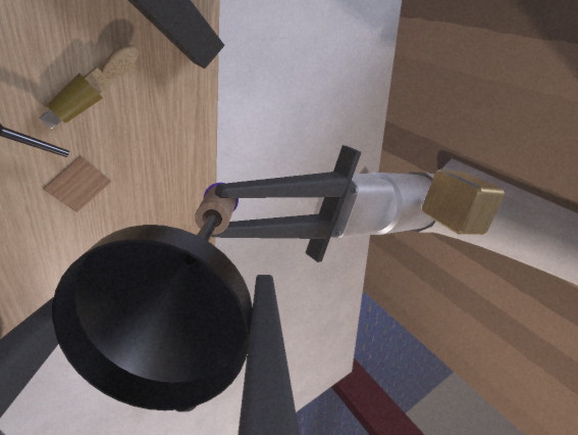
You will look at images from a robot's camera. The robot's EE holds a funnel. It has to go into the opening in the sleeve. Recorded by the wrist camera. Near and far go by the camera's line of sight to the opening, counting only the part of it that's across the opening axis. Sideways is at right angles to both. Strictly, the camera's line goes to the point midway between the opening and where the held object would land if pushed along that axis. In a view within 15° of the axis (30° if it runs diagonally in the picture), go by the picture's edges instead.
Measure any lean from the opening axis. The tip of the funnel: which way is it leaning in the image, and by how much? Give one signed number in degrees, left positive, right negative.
-2°

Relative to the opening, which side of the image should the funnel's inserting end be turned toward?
Left

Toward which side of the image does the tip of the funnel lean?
Right

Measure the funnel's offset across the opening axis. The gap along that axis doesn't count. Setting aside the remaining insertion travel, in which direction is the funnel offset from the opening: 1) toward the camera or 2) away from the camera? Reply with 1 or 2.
1
